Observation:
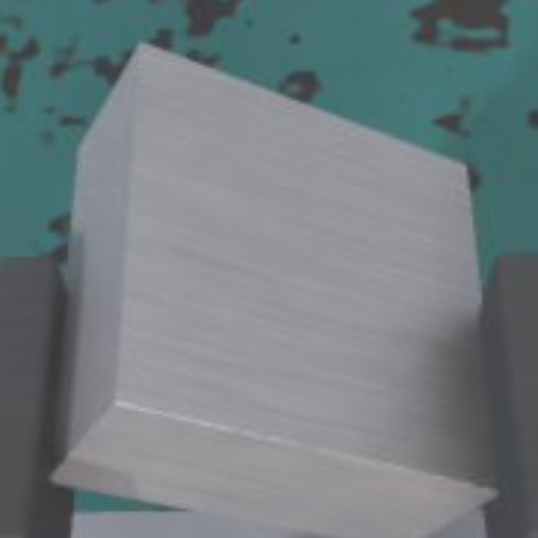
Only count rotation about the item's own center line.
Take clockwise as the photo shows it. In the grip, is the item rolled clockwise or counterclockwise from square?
Clockwise
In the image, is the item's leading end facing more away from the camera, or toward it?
Away
